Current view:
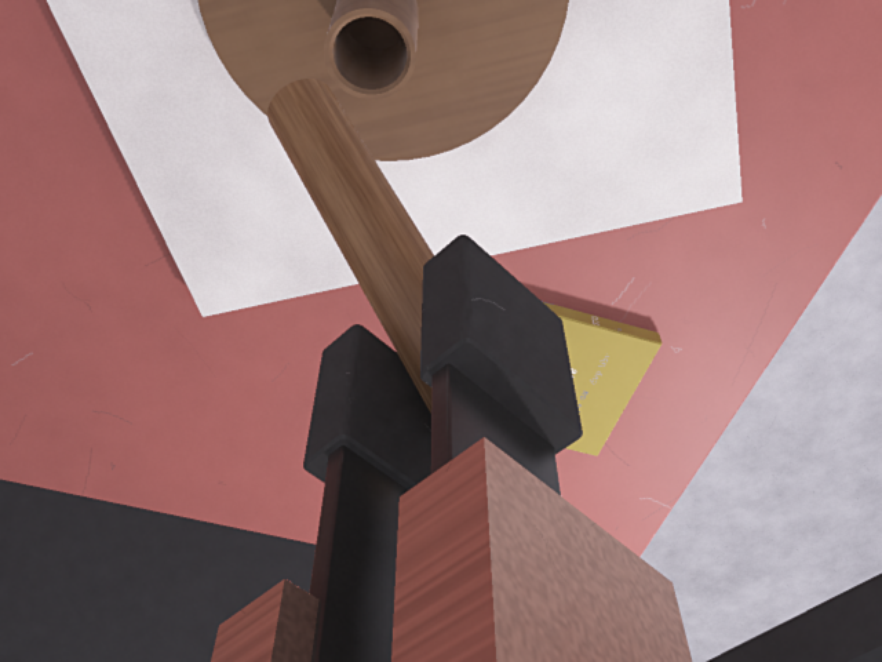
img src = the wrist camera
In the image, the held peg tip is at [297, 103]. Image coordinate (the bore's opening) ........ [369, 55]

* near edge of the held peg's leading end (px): [305, 80]
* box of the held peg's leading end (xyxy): [272, 80, 323, 124]
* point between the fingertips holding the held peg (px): [440, 337]
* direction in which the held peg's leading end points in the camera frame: [-0.45, -0.75, 0.49]
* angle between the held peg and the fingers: 33 degrees
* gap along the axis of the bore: 47 mm
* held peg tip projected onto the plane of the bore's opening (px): [320, 33]
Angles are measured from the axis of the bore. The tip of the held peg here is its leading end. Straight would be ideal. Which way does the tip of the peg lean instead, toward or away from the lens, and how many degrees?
Toward the lens, 11°
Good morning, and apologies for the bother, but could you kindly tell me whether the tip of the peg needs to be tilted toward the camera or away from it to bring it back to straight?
Away
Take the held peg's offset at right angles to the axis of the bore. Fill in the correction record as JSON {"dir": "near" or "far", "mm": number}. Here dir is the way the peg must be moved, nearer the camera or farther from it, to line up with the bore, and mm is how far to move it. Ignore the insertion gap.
{"dir": "far", "mm": 2}
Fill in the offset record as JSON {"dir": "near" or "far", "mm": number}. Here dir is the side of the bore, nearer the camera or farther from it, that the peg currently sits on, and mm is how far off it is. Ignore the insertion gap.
{"dir": "near", "mm": 2}
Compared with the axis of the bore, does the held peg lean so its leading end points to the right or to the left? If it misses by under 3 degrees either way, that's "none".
left
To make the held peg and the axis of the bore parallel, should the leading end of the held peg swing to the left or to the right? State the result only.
right
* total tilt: 33 degrees
